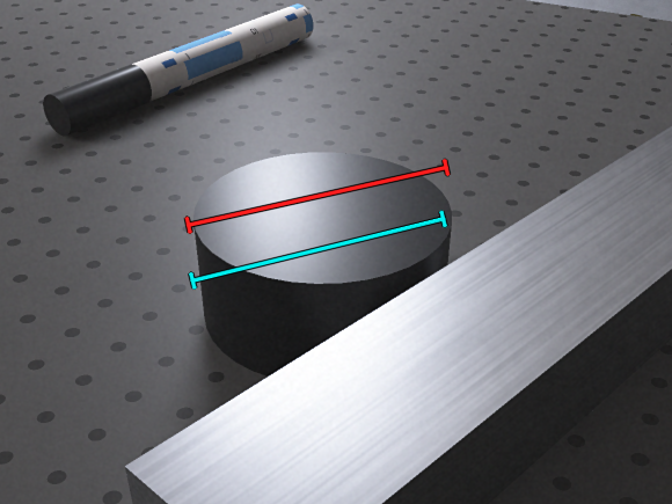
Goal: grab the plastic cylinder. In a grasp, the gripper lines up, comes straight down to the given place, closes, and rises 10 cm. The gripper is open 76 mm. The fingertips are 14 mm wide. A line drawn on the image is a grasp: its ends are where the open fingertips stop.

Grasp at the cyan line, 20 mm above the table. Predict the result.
It's held firmly, and lifts cleanly.
